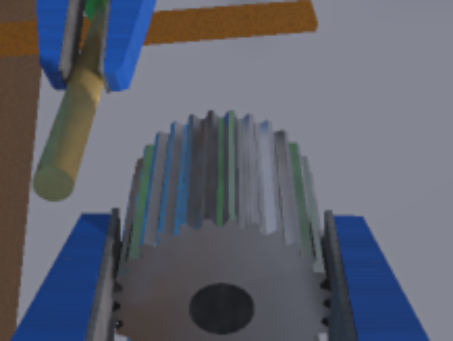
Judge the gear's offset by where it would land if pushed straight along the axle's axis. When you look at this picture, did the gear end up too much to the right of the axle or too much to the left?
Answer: right
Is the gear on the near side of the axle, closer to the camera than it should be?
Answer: Yes
